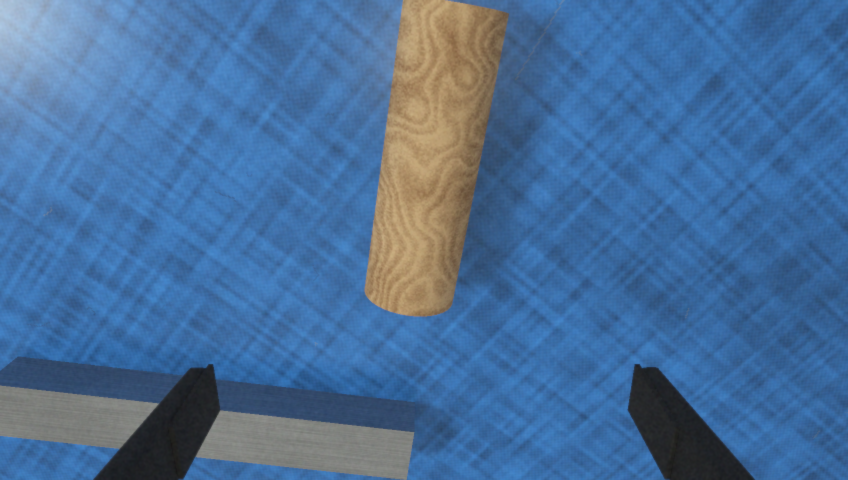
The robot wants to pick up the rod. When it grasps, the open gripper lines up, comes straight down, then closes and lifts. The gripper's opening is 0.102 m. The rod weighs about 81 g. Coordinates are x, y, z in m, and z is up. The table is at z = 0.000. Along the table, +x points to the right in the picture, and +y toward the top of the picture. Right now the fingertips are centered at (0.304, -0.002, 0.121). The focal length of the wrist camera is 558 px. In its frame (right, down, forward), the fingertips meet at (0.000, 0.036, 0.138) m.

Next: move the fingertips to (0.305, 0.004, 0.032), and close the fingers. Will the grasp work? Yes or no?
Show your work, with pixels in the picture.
Open fingertips: (296, 236) and (556, 236)
Their height above the table: 0.032 m
Way in: clear.
The fingers overlap it by 0.007 m from their tips.
They meet a corner or a slope.
That's too steep for friction to hold.
Answer: No
